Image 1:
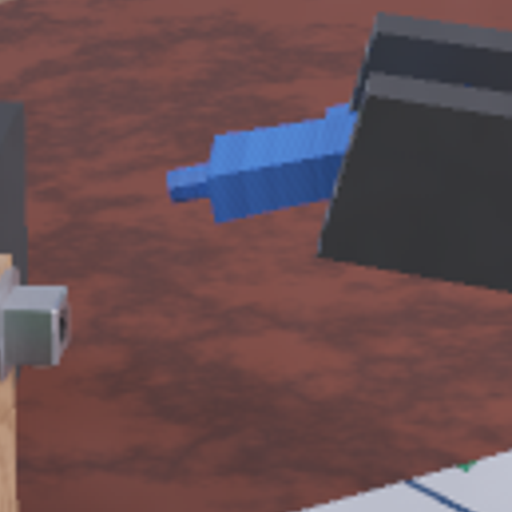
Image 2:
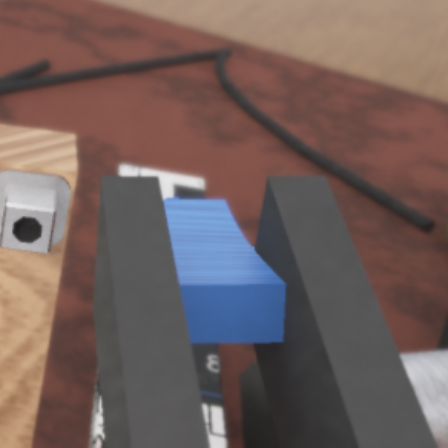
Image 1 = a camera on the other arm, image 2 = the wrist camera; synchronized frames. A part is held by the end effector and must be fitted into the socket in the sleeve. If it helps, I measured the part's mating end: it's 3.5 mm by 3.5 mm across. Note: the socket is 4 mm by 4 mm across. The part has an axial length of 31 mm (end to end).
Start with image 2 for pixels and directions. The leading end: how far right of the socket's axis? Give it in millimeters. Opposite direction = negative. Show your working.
Leading end at [171, 210], socket at [27, 230]
Gap along the axis ≈ 8.8 mm
Pushed straight in, it lands at [163, 178]
Its miss has a component of 140.6 px right
Scale that way ≈ 7.4 px/mm
Offset = 140.6 / 7.4 = 19.0 mm
Answer: 19.0
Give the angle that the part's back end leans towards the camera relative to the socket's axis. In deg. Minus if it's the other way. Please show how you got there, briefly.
If it were straight, the part would be seen about 30° from end-on
It's seen about 20° from end-on
Its back end leans 30 - 20 = 10° towards the camera, so its leading end points away from the camera
Answer: 10
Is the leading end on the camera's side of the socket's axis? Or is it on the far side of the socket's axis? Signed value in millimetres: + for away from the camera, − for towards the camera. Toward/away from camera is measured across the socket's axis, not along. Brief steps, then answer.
Image 2: leading end at [171, 210], socket at [27, 230]
Image 1: leading end at [170, 187], socket at [62, 326]
Let g be the gap along the axis, d the offset away from image 2's camera, and s the offset to the right in image 2
s ≈ 19.0 mm
In image 2 it looks -3.2 mm out along the axis: 0.5 g + 0.86 d - 0.12 s = -3.2
In image 1 it looks 10.8 mm out along the axis: 0.98 g + 0.11 d + 0.15 s = 10.8
Solving: g = 8.8 mm, d = -6.2 mm
Answer: -6.2
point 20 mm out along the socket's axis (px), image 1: [253, 331]
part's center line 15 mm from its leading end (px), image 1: [311, 161]
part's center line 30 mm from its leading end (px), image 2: [224, 309]
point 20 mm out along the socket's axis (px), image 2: [23, 315]
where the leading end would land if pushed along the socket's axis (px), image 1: [91, 188]
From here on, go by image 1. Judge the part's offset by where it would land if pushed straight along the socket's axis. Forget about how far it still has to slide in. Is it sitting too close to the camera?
No
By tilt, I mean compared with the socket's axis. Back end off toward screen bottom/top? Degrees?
Toward screen top, 11°
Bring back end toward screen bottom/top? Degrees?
Toward screen bottom, 11°
